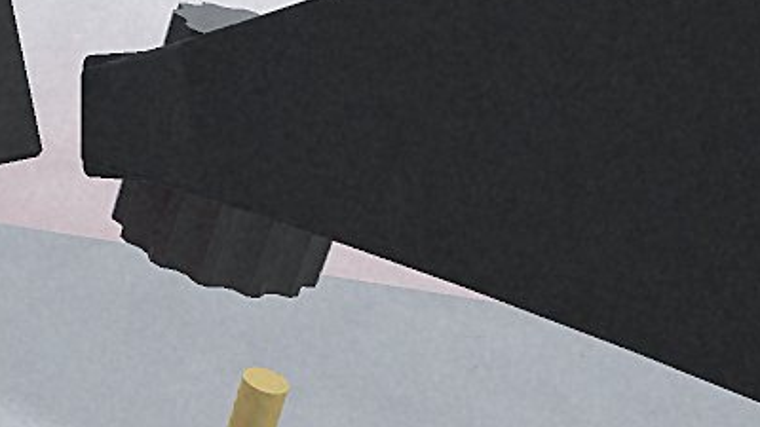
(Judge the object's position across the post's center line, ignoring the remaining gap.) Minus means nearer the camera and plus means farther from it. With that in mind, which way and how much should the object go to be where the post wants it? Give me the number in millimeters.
-1.9 mm
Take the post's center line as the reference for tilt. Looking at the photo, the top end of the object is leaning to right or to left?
right
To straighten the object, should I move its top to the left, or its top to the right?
Top to the left
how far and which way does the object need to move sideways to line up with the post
9.8 mm right
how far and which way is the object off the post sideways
9.8 mm left
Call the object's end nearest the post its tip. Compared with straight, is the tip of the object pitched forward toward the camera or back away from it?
The tip is pitched back away from the camera.
